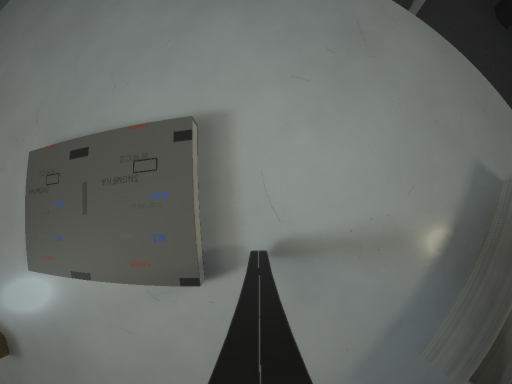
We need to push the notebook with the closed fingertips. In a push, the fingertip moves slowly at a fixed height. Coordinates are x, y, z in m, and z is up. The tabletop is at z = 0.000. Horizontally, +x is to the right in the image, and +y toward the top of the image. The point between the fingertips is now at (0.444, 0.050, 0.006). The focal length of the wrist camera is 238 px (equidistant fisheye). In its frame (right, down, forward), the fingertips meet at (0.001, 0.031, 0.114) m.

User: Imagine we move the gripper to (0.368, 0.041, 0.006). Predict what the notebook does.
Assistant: It slides, and turns clockwise by about 20° (seen from above).
